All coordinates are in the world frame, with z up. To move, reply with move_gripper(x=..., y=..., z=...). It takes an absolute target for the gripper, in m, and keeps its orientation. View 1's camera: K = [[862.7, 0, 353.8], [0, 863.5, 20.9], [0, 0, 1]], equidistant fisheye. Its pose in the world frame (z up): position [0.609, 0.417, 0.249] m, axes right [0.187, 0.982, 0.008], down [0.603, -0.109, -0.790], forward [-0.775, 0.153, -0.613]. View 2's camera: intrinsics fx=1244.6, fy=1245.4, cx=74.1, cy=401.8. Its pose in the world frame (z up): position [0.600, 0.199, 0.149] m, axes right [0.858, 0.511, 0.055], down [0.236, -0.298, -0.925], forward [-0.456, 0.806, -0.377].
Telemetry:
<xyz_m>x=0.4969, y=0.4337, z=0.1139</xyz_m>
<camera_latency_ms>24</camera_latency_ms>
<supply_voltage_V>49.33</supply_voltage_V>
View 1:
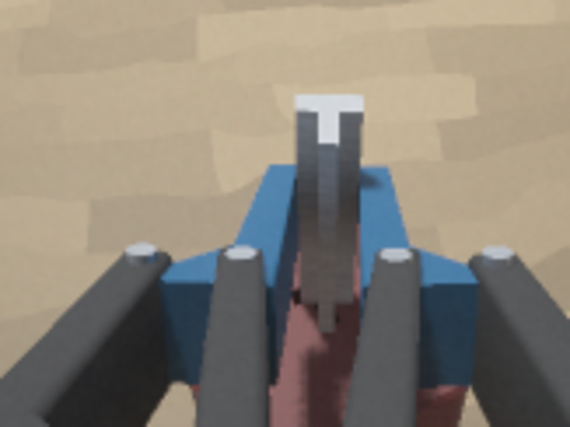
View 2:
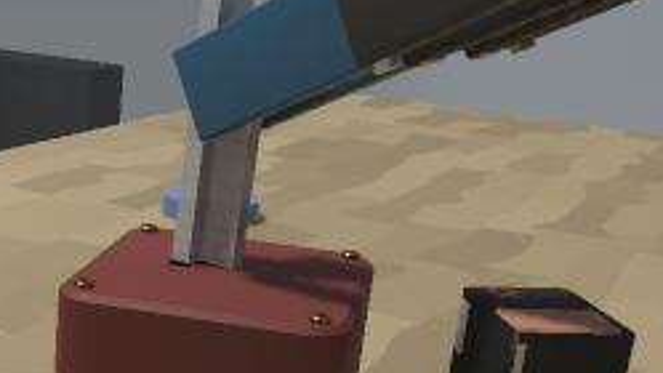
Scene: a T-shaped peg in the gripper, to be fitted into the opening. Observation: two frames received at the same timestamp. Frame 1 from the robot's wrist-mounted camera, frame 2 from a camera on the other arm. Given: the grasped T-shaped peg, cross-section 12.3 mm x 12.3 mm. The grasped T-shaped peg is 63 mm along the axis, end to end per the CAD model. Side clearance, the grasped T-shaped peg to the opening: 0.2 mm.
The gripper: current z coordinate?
0.1139 m
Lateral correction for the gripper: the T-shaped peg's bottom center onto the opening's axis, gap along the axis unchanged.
move_gripper(x=0.4949, y=0.4331, z=0.1139)
